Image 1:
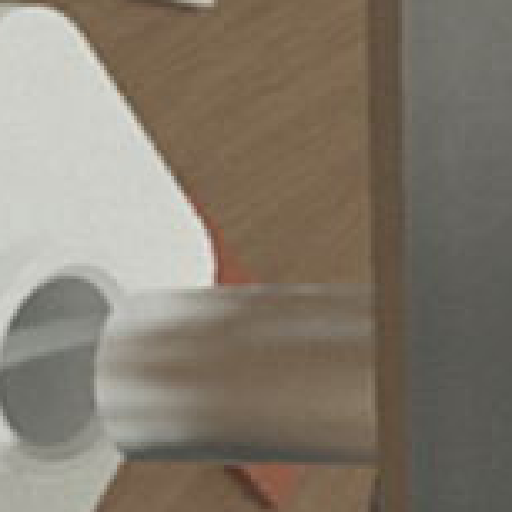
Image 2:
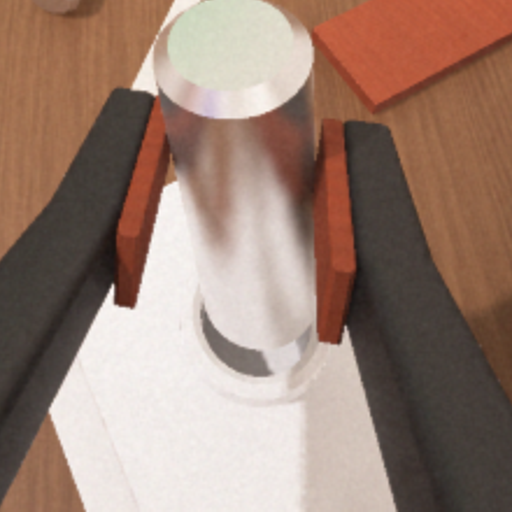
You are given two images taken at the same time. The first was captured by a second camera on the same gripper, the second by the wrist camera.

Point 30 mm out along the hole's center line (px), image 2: (273, 244)
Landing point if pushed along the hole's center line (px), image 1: (71, 363)
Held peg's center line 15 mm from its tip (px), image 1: (261, 374)

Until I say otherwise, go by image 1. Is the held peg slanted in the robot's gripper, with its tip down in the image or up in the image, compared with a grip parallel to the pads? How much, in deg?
8 degrees down
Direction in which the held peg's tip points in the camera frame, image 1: [-0.93, 0.04, 0.36]
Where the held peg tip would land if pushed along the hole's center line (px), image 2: (256, 313)

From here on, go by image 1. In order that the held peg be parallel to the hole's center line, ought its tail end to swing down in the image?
Yes
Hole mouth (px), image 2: (256, 314)
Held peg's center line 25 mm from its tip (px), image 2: (250, 212)
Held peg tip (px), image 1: (131, 375)
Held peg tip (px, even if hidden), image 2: (260, 297)
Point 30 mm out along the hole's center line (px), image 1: (317, 414)
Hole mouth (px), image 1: (70, 363)

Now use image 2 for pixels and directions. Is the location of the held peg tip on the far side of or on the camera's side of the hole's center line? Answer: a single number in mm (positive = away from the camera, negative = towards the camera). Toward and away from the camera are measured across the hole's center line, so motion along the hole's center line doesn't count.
0.1
